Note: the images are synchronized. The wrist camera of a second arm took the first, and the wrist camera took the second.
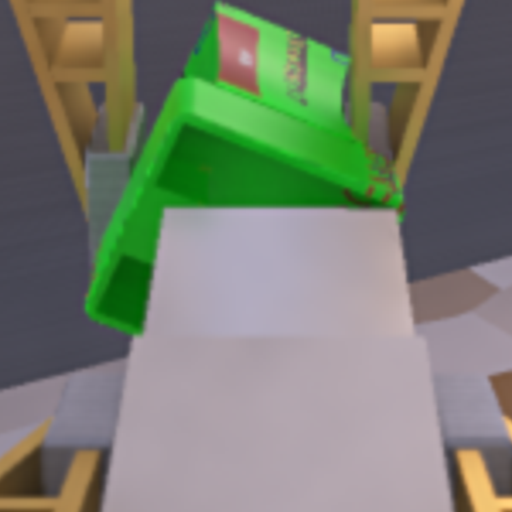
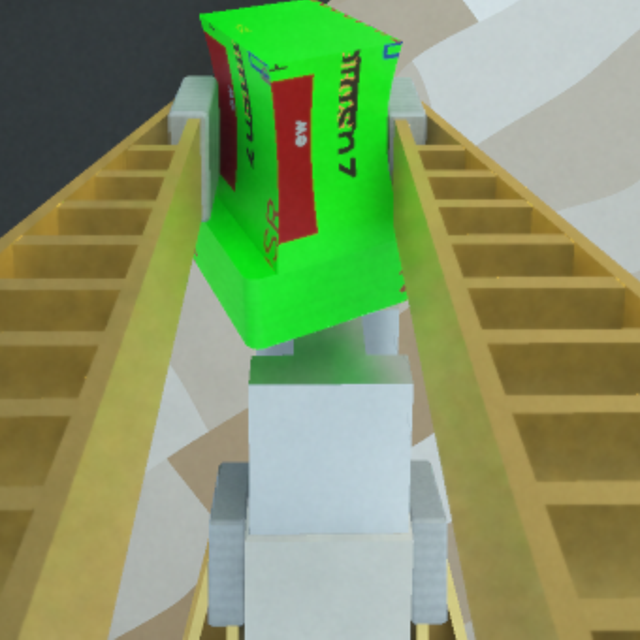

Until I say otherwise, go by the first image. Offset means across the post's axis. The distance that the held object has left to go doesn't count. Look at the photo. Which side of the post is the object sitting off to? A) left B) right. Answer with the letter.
A
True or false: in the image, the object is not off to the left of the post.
False
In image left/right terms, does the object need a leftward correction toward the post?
No
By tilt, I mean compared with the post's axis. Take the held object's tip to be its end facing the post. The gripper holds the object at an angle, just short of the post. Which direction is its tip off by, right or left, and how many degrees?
Right, 2 degrees
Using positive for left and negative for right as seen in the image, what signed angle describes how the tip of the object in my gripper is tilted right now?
-2°
